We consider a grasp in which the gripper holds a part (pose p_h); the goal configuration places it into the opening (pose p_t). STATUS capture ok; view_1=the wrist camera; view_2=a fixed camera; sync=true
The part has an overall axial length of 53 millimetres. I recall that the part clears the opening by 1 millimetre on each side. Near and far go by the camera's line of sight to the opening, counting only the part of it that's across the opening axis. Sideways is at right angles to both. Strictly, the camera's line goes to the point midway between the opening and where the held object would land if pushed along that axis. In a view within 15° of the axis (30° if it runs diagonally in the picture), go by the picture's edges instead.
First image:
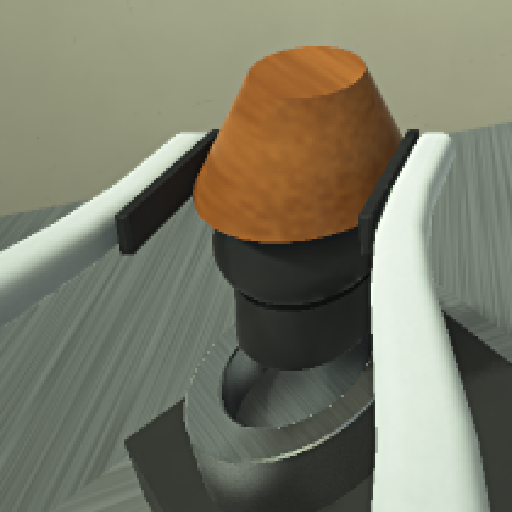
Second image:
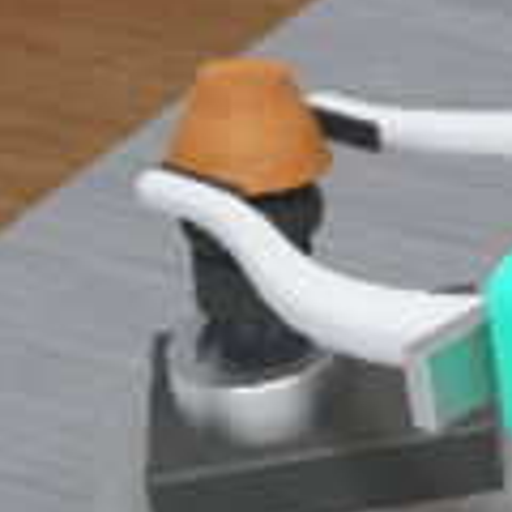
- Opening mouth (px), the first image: (300, 356)
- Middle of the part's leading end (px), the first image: (310, 316)
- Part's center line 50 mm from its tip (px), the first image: (308, 85)
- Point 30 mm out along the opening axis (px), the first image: (267, 230)
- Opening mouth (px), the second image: (258, 336)
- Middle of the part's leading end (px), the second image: (254, 300)
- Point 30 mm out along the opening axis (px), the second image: (237, 219)
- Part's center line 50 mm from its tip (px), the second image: (243, 85)
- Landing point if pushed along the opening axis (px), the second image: (259, 327)
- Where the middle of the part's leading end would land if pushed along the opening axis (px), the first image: (317, 344)
